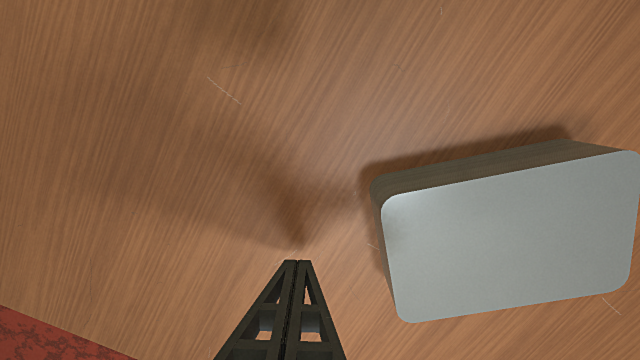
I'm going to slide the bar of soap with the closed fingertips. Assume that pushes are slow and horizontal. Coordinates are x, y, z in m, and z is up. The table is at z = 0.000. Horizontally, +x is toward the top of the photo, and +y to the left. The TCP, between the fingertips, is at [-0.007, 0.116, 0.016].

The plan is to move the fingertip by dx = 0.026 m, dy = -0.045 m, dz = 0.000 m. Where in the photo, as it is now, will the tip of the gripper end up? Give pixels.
[405, 213]

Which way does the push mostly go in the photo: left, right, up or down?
right

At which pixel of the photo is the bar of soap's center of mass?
[488, 229]

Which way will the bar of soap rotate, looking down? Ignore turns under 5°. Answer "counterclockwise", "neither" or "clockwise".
clockwise

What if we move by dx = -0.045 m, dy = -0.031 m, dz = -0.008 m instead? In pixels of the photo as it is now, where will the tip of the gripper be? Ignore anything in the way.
[361, 333]

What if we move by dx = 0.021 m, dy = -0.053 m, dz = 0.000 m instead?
[422, 226]
